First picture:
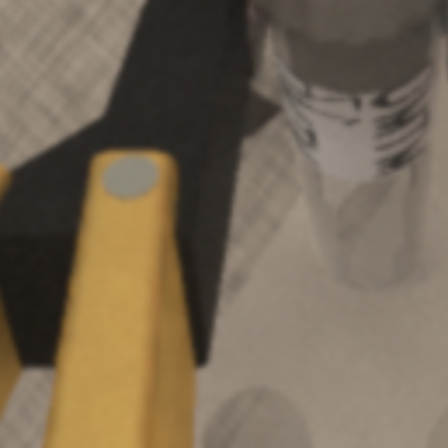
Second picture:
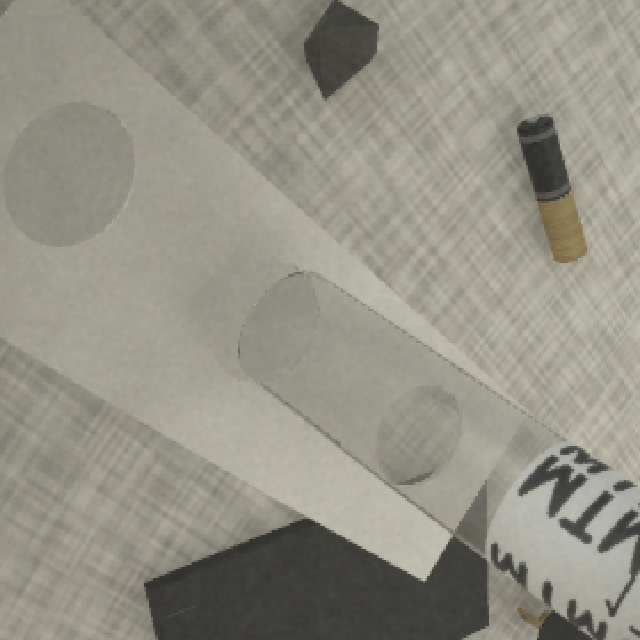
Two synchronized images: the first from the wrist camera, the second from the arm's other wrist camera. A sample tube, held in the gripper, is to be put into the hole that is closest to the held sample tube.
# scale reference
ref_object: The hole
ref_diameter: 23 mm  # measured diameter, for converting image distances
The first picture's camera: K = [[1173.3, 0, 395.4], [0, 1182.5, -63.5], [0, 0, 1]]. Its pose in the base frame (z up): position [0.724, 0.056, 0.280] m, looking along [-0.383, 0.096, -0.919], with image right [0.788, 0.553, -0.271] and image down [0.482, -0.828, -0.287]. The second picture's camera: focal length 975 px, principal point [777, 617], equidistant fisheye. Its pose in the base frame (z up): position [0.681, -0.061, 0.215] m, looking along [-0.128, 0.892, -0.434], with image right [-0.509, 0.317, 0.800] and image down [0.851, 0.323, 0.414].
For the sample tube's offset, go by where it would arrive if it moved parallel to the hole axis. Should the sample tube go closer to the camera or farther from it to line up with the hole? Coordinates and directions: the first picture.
Closer
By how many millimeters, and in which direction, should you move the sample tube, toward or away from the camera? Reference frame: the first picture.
1.1 mm toward the camera
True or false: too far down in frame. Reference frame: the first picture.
True
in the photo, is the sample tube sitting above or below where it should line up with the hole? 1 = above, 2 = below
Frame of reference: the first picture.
2
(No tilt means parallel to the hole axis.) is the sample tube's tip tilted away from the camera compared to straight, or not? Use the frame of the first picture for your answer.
yes
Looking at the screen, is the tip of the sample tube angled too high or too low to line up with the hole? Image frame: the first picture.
Too low
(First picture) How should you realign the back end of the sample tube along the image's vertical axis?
Tilt it down
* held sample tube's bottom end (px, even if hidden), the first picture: [370, 234]
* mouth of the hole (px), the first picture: [388, 233]
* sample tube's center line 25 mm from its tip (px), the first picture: [367, 189]
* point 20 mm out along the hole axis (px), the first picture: [357, 227]
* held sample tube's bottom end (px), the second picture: [283, 325]
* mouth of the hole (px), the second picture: [266, 322]
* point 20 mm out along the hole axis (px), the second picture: [318, 346]
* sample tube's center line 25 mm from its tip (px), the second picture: [377, 393]
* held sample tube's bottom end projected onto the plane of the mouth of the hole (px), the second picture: [263, 316]
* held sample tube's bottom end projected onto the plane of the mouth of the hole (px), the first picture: [382, 237]
